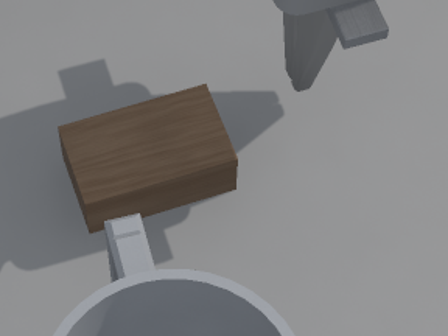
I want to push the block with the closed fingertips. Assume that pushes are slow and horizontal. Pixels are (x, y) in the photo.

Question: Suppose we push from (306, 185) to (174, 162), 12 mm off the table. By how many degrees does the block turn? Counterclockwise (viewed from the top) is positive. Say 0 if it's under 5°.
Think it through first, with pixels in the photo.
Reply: In the photo, it goes mostly left.
The center of mass is at (148, 158).
The push's line passes through the center of mass.
Pushing left, through the center of mass, slides it with almost no turn.
Answer: 0
